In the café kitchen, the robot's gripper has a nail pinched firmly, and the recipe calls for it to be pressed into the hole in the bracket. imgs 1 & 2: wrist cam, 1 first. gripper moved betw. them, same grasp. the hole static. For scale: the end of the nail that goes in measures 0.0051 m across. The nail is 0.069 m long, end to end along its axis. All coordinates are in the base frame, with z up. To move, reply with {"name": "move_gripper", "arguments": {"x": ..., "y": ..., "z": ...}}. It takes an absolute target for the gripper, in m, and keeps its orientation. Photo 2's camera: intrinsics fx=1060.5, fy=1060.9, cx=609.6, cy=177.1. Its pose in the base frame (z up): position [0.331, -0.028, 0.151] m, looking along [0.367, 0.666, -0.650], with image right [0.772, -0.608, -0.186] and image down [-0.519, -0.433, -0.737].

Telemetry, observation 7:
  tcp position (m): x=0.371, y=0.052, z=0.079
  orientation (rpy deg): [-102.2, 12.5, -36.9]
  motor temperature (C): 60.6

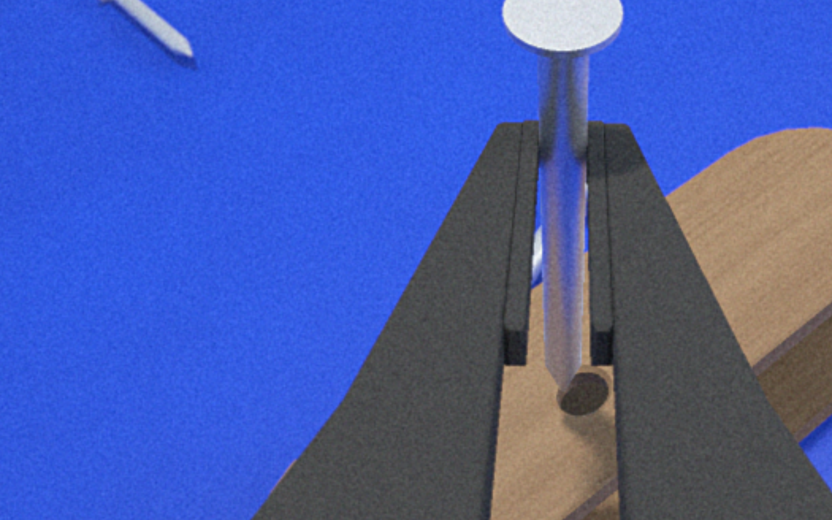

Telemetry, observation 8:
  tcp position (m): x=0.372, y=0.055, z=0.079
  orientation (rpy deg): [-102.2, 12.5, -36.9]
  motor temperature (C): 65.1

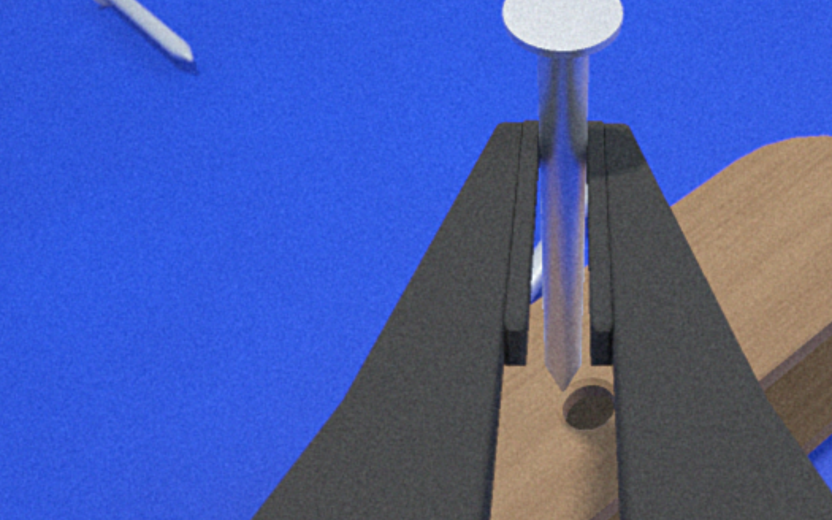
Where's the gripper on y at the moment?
0.055 m
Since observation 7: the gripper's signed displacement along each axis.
x=0.001, y=0.003, z=0.000
